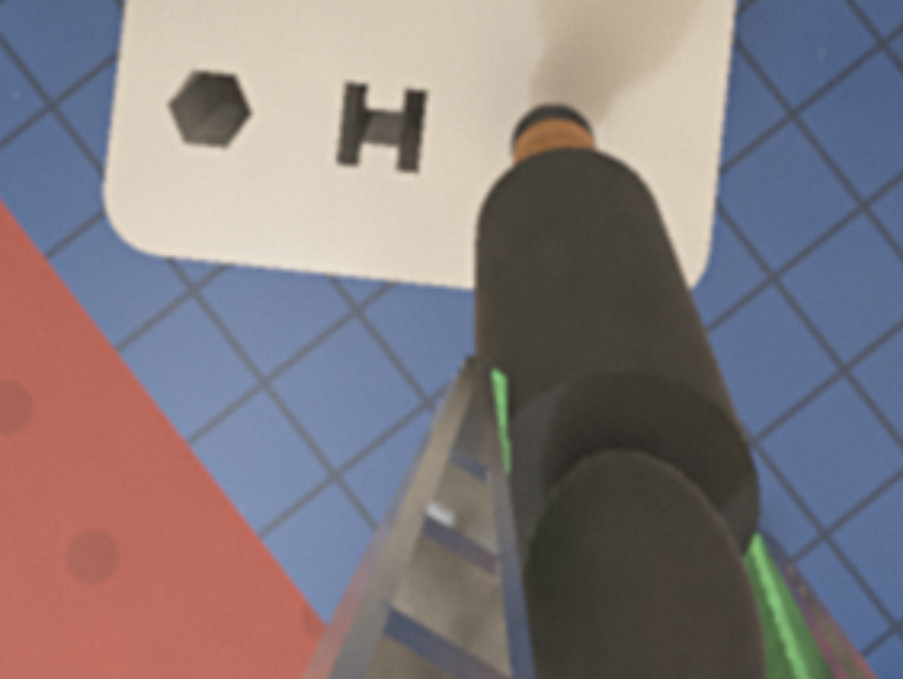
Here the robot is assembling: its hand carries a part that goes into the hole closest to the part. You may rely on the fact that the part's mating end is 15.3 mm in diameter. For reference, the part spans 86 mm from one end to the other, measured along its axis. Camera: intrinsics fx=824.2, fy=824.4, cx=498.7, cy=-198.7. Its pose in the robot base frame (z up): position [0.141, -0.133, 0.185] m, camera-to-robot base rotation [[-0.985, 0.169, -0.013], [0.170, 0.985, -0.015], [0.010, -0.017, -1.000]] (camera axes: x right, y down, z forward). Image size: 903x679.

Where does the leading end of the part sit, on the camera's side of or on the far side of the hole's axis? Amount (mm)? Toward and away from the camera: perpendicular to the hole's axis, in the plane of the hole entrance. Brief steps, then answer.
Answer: Tip at [555, 158], hole at [553, 146]
Gap along the axis ≈ 8.8 mm
Pushed straight in, it lands at [551, 139]
Its miss has a component of 7.2 px towards the camera
Scale that way ≈ 5.41 px/mm
Offset = 7.2 / 5.41 = 1.3 mm
So: 1.3 mm to the camera's side
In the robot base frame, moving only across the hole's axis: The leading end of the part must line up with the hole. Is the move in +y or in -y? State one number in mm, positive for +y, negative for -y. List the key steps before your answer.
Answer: Move right ≈ 0.1 mm, along [-1.00, -0.01, 0.00]
Move away from the camera ≈ 1.3 mm, along [-0.01, 1.00, 0.00]
y: 0.1 × -0.01 + 1.3 × 1.0 = 1.3 mm
So: 1.3
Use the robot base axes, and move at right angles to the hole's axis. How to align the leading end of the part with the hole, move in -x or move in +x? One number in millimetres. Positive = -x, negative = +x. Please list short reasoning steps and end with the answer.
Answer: Move right ≈ 0.1 mm, along [-1.00, -0.01, 0.00]
Move away from the camera ≈ 1.3 mm, along [-0.01, 1.00, 0.00]
x: 0.1 × -1.0 + 1.3 × -0.01 = -0.1 mm
So: 0.1
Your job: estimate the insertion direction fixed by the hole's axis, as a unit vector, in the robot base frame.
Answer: [0.00, 0.00, -1.00]
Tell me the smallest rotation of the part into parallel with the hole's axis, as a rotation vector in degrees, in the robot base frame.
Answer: [6, 0, 0]
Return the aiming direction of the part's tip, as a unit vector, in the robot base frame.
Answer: [0.00, -0.11, -0.99]
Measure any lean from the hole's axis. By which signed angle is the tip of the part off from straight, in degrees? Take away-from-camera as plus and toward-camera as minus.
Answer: -6°
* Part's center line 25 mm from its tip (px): [571, 248]
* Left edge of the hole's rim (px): [511, 154]
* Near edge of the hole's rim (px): [545, 104]
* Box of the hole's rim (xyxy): [510, 103, 595, 189]
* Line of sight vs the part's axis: 29 degrees
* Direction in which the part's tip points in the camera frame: [-0.03, -0.09, 1.00]
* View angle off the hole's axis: 22 degrees
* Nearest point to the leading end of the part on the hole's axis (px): [556, 166]
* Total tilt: 6 degrees
